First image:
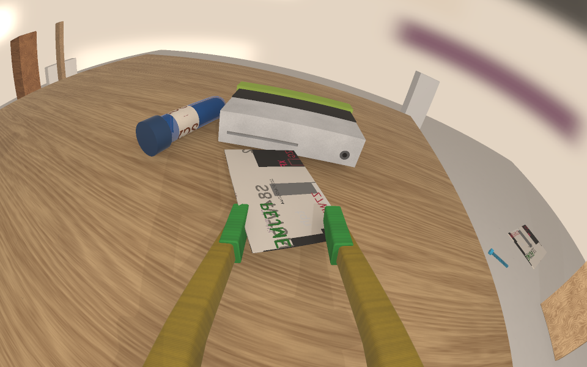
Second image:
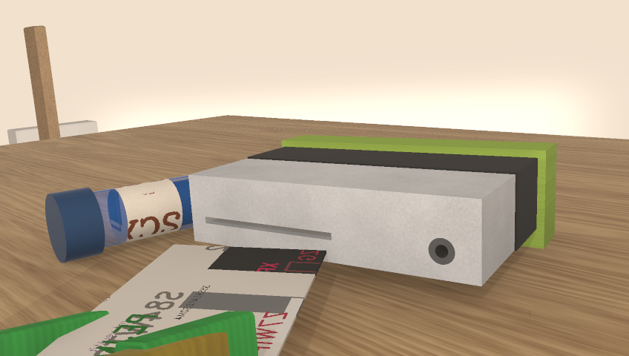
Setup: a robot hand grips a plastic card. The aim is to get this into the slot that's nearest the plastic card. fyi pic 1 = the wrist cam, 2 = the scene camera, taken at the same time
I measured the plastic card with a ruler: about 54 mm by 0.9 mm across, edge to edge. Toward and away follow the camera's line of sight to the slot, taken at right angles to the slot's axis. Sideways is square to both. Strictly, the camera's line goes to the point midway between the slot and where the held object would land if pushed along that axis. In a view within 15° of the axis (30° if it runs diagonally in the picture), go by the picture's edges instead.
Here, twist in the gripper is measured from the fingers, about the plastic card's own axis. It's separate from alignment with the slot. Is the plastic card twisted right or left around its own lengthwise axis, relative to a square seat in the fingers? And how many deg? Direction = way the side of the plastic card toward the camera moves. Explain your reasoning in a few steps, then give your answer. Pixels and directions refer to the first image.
Across its tip, its midline runs from (226,149) to (292,150)
Square in the fingers, that would run from (226,156) to (293,144)
So it's rolled about 13° right
Final answer: right, 13 degrees
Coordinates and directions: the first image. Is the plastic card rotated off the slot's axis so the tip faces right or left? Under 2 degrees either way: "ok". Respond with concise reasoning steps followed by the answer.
Tip at (260,150)
50 mm back along its center line: (282,195)
If it were straight, that would be at (248,193)
The difference has a component of 33.2 px right
At about 1.75 px/mm, that's 33.2 / 1.75 = 19.0 mm
Its tail end leans asin(19.0 / 50) = 22° that way, so its tip points left
Final answer: left
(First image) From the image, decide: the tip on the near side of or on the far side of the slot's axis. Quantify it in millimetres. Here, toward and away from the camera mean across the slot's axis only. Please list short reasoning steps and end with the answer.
The first image: tip at (260,150), slot at (262,138)
The second image: tip at (248,248), slot at (264,227)
Let g be the gap along the axis, d the offset away from the first image's camera, and s the offset to the right in the first image
s ≈ 1.3 mm
In the first image it looks 8.6 mm out along the axis: 0.46 g + 0.89 d - 0.01 s = 8.6
In the second image it looks 7.6 mm out along the axis: 0.65 g + 0.39 d - 0.65 s = 7.6
Solving: g = 10.4 mm, d = 4.3 mm
Final answer: far side, 4.3 mm
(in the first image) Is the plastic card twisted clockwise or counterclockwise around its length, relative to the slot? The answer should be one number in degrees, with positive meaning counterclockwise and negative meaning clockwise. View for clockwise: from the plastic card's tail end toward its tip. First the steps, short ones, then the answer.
Across its tip, its midline runs from (226,149) to (292,150)
Matched to the slot, that would run from (225,151) to (292,149)
So it's rolled about 2° clockwise
Final answer: -2
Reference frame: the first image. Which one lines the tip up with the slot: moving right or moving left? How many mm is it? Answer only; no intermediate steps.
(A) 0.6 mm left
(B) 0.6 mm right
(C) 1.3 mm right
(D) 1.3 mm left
D
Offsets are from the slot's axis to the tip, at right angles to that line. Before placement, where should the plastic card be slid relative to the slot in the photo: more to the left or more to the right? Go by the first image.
It should be slid more to the left.
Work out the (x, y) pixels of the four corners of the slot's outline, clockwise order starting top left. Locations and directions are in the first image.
(227,130), (298,143), (297,146), (226,133)
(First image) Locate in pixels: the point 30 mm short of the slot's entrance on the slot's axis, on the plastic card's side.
(256,158)
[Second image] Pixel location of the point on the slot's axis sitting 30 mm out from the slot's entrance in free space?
(207,252)
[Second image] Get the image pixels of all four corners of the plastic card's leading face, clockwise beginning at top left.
(177,244), (322,250), (322,252), (178,246)
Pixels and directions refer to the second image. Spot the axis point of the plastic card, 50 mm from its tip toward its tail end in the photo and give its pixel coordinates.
(196,309)
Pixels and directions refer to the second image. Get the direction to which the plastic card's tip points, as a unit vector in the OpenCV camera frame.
[0.17, -0.21, 0.96]
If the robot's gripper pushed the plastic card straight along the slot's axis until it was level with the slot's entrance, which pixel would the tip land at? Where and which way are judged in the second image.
(266,239)
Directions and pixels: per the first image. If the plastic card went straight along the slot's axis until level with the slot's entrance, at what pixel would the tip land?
(262,143)
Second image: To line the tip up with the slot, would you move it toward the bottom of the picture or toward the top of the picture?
up
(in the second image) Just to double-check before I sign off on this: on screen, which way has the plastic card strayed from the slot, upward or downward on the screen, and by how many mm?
Downward, 4.3 mm
